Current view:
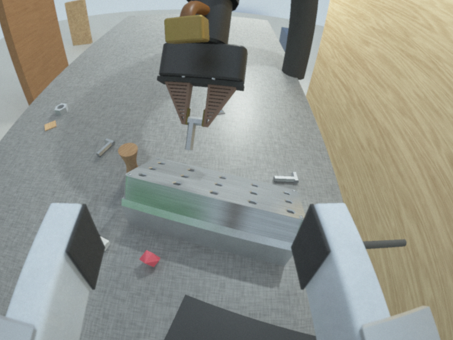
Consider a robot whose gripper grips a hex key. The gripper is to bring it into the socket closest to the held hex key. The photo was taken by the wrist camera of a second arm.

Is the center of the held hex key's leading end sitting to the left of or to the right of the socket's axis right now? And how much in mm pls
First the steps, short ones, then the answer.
Tip at (188, 150), socket at (184, 176)
Gap along the axis ≈ 32.3 mm
Pushed straight in, it lands at (184, 176)
Its miss has a component of 0.1 px left
Scale that way ≈ 0.84 px/mm
Offset = 0.1 / 0.84 = 0.1 mm
=> 0.1 mm left
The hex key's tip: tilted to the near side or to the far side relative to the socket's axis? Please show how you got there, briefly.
If it were straight, the hex key would be seen about 77° from end-on
It's seen about 87° from end-on
Its back end leans 87 - 77 = 10° to the far side, so its tip points to the near side
=> near side
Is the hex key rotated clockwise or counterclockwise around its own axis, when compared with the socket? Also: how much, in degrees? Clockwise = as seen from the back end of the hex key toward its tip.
Can't tell exactly from this view: probably between 46° clockwise and 11° counterclockwise. A closer look or another angle would help.
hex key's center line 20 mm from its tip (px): (190, 132)
